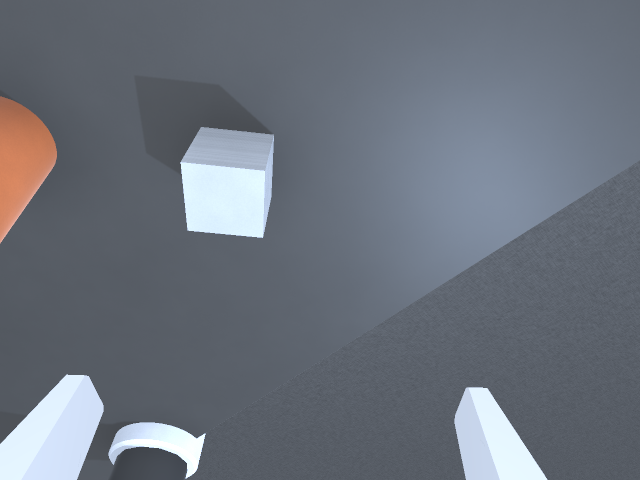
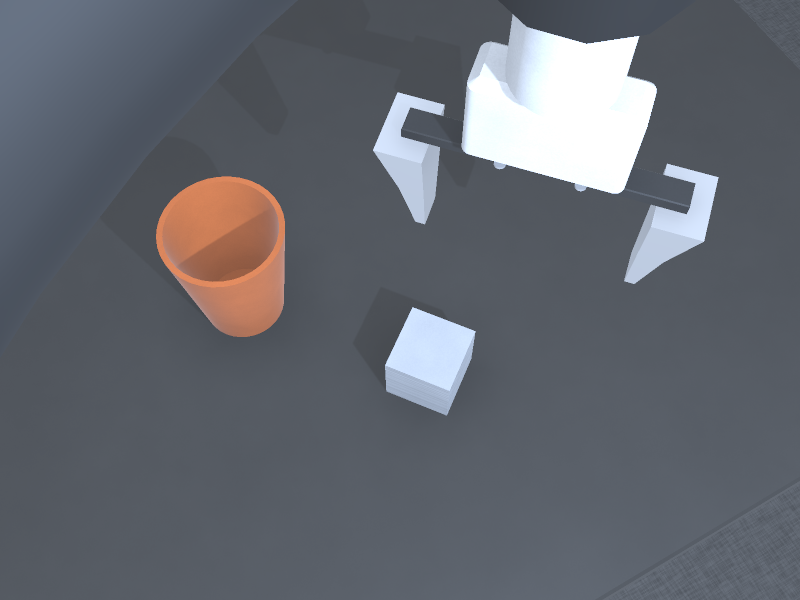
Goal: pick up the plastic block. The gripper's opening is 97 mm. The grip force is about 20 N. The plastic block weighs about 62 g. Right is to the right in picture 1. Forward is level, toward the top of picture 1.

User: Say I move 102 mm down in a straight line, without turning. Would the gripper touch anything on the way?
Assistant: No
